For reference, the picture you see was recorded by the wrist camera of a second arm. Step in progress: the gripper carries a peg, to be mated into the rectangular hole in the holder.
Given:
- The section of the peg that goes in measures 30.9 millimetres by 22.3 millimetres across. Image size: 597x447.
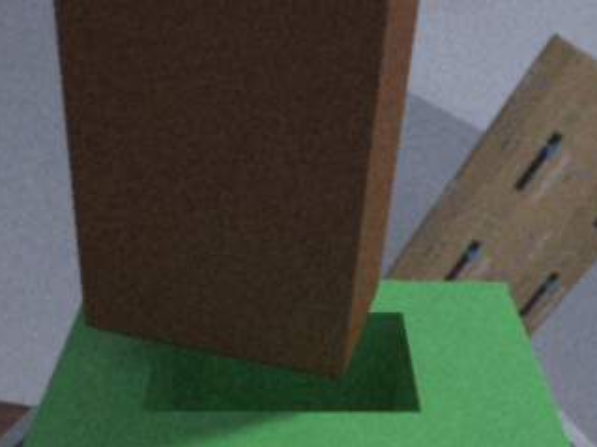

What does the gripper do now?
Tilt the peg's rear end 4° left, pivoting on its tip. Roll it 14° counterclockwise, as seen from its rear end. Move the peg 5.2 mm right and 5.4 mm towards the camera. Then slide it straight in.
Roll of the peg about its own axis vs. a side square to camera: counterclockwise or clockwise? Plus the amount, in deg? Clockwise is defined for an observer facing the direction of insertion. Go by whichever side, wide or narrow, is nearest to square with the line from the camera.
Clockwise, 17°
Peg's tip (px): (240,314)
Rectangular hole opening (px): (283,357)
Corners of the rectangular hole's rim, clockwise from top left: (166,309), (402,312), (421,412), (141,410)
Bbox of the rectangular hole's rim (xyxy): [141, 309, 421, 412]
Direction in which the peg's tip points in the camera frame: [-0.09, 0.78, 0.62]
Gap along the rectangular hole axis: 3.1 mm
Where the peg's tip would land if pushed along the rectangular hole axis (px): (241,335)
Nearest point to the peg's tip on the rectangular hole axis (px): (283,335)
